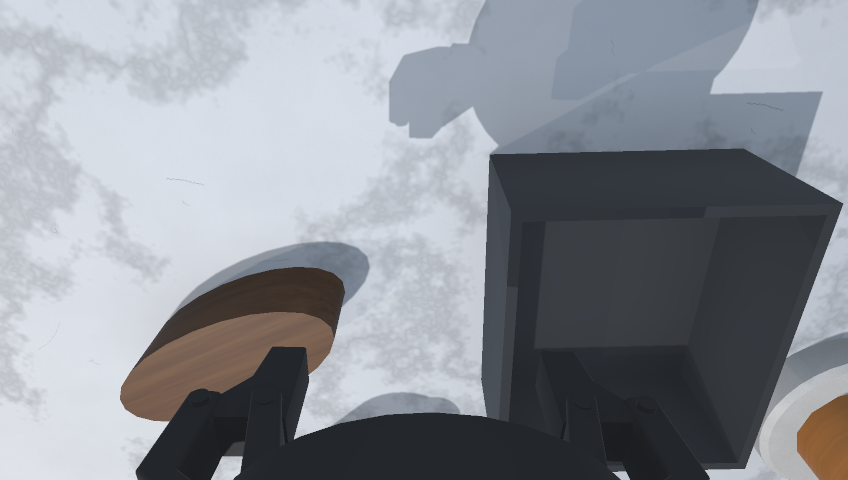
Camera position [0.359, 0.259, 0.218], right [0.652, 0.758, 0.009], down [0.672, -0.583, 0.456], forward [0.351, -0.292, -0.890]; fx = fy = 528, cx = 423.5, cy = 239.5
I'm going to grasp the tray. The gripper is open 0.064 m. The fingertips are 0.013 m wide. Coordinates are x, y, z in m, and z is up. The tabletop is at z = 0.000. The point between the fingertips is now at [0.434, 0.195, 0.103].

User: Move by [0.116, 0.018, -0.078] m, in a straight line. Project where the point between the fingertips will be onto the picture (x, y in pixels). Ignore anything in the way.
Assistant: [609, 380]

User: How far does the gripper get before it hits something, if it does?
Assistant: About 0.100 m

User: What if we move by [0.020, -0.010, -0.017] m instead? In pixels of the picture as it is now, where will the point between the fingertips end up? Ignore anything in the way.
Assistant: [441, 384]

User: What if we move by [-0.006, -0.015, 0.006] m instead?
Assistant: [367, 395]

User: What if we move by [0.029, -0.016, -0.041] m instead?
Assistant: [441, 361]

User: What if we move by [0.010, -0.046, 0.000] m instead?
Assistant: [332, 463]

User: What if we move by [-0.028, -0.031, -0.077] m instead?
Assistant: [320, 239]

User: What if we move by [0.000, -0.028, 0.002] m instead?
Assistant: [350, 420]

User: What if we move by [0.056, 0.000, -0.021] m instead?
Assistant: [526, 420]

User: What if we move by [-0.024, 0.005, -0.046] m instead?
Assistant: [387, 226]
